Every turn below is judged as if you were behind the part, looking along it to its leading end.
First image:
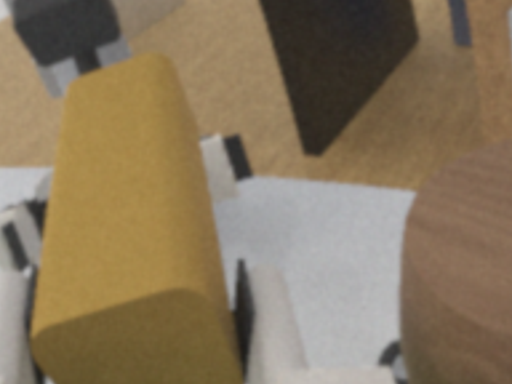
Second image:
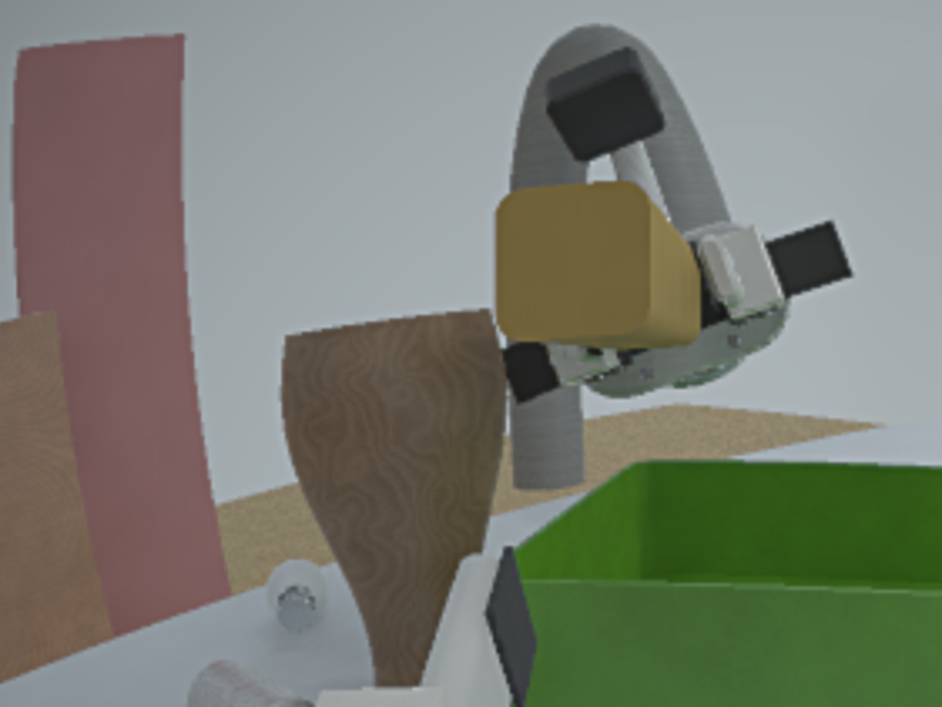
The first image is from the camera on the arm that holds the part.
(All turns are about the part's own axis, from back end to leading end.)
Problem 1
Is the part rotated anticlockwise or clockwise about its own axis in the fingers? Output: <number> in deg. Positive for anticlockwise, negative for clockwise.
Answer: 19.8

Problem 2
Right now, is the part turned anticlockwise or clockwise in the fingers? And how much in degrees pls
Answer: Anticlockwise, 19.8°
